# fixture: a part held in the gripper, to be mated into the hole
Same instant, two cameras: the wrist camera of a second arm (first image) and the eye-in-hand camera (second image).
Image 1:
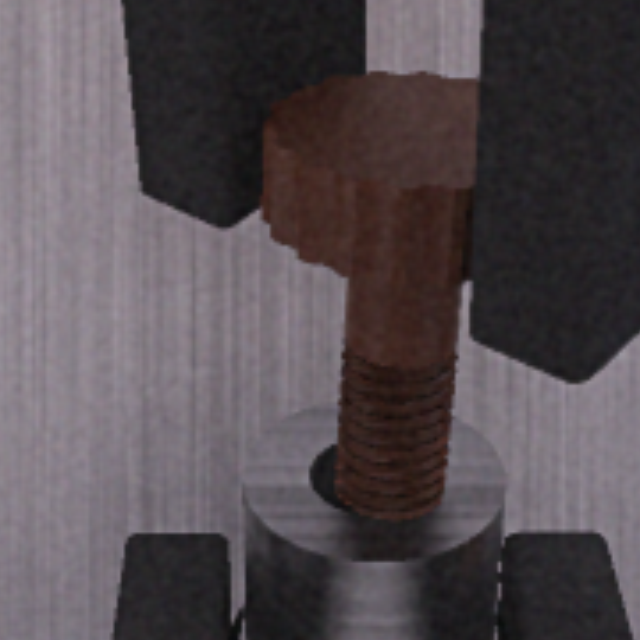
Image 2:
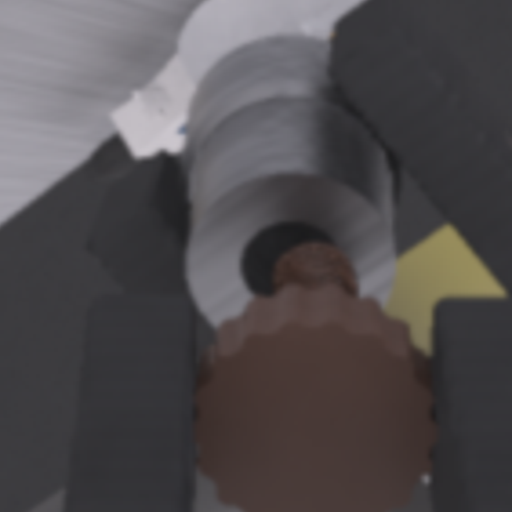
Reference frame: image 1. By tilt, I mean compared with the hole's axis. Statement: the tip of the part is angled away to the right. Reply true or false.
false
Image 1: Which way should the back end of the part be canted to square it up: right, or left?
It should be canted left.
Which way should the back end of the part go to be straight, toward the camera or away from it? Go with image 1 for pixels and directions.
Toward the camera, by 5°.
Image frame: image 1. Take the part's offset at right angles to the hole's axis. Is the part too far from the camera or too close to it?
Too close to the camera, by 2.3 mm.
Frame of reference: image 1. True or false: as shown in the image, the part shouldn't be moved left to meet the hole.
False
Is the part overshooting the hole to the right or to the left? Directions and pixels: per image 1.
right
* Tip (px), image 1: (389, 490)
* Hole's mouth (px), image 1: (374, 475)
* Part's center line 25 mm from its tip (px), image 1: (413, 166)
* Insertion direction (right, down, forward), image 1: [0.01, 0.82, 0.58]
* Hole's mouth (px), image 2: (290, 266)
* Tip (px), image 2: (315, 280)
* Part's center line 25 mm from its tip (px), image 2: (314, 415)
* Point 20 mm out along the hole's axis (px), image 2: (291, 386)
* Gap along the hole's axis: 0.5 mm
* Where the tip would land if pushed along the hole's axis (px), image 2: (315, 278)
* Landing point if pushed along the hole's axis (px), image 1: (389, 495)
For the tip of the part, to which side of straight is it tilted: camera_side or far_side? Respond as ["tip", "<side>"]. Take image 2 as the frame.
["tip", "far_side"]
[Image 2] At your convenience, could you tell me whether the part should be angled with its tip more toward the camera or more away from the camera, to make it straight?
Toward
